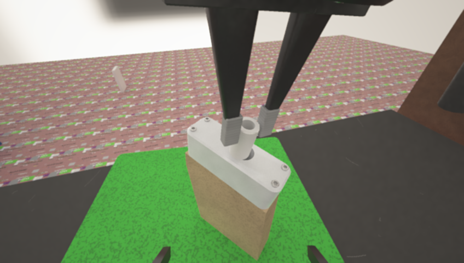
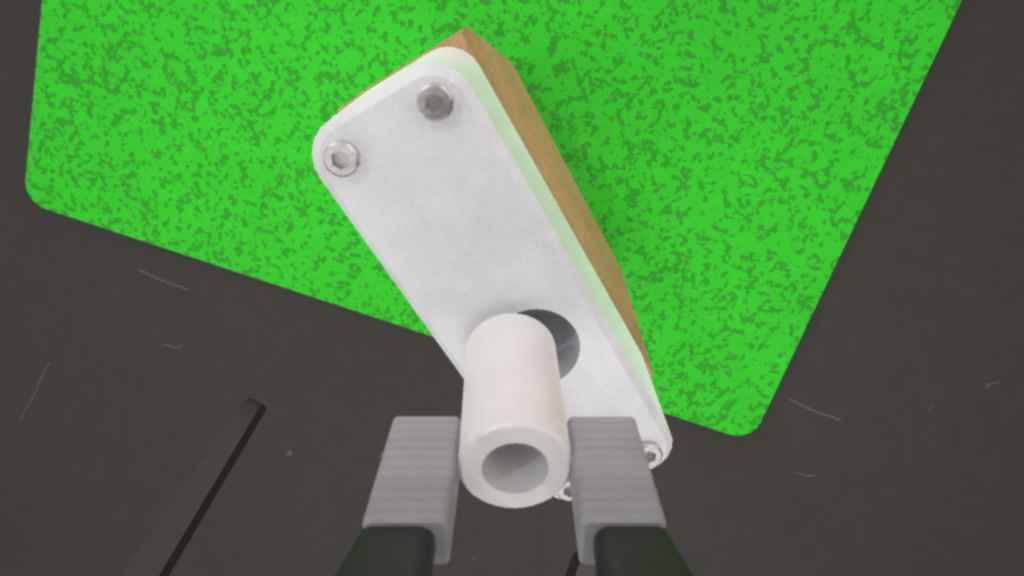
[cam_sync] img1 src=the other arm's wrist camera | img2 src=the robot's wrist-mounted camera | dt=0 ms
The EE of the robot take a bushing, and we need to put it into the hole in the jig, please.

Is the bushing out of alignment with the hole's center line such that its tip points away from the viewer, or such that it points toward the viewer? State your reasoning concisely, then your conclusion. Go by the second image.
Tip at (511, 351)
20 mm back along its center line: (513, 429)
If it were straight, that would be at (512, 424)
The difference has a component of 5.6 px away from the viewer
At about 5.67 px/mm, that's 5.6 / 5.67 = 1.0 mm
Its tail end leans asin(1.0 / 20) = 3° that way, so its tip points toward the viewer
Answer: Toward
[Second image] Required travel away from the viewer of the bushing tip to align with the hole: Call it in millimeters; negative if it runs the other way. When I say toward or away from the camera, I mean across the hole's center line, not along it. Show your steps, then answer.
The second image: tip at (511, 351), hole at (535, 348)
The first image: tip at (239, 151), hole at (244, 151)
Let g be the gap along the axis, d the offset away from the second image's camera, and s the offset to the right in the second image
s ≈ -4.3 mm
In the second image it looks 0.2 mm out along the axis: 0.51 g + 0.86 d + 0.03 s = 0.2
In the first image it looks -0.5 mm out along the axis: 0.65 g - 0.56 d + 0.52 s = -0.5
Solving: g = 2.0 mm, d = -0.8 mm
Answer: 0.8
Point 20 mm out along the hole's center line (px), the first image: (249, 133)
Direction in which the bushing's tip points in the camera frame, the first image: [-0.17, 0.67, 0.72]
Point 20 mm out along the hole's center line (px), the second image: (541, 418)
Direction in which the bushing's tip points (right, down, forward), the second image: [-0.02, -0.47, 0.88]
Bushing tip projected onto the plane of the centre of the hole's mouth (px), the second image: (510, 346)
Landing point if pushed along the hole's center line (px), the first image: (238, 152)
